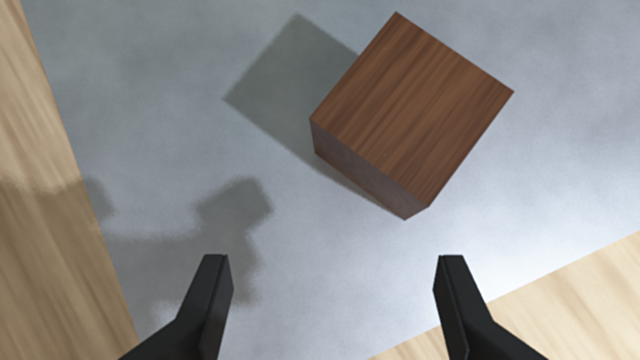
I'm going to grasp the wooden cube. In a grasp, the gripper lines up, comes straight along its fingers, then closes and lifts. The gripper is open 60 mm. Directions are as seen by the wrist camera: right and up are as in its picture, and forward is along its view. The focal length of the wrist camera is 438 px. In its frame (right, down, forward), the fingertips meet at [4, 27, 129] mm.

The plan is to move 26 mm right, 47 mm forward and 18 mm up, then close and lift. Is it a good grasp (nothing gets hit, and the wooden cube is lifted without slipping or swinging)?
No.

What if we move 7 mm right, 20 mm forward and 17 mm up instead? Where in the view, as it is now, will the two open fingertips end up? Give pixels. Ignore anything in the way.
[263, 211] and [440, 211]

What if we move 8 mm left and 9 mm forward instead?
[211, 266] and [402, 266]

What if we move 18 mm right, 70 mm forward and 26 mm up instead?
[302, 183] and [435, 182]

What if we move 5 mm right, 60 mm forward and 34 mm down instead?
[271, 320] and [410, 321]

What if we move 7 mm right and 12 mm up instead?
[254, 232] and [459, 232]

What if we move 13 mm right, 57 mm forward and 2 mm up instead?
[289, 238] and [430, 238]
